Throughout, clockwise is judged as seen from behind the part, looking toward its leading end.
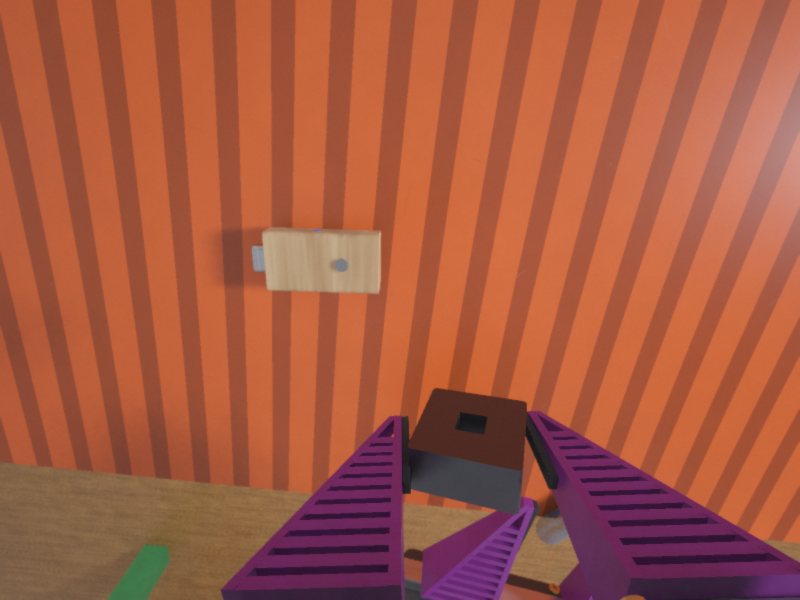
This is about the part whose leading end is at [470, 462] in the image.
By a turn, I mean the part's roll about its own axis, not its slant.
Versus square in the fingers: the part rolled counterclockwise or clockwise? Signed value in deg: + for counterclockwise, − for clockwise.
-19

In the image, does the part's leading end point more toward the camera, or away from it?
away

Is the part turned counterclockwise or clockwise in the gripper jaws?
clockwise
